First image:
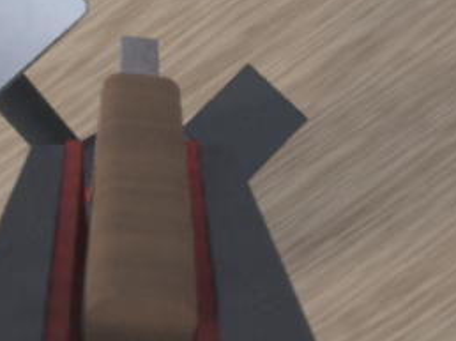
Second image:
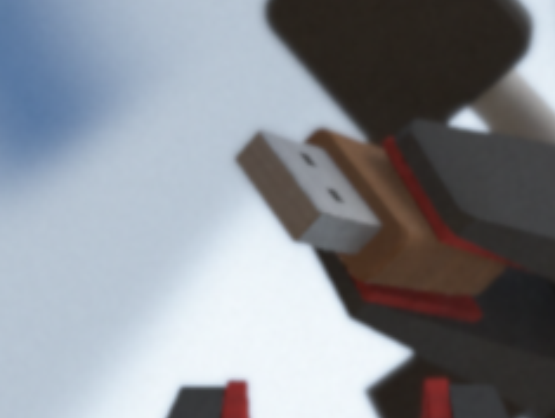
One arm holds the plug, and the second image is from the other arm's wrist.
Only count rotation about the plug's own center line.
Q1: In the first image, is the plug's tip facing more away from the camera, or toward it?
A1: Away
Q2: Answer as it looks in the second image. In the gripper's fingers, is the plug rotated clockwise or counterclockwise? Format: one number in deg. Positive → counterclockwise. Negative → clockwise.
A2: 7
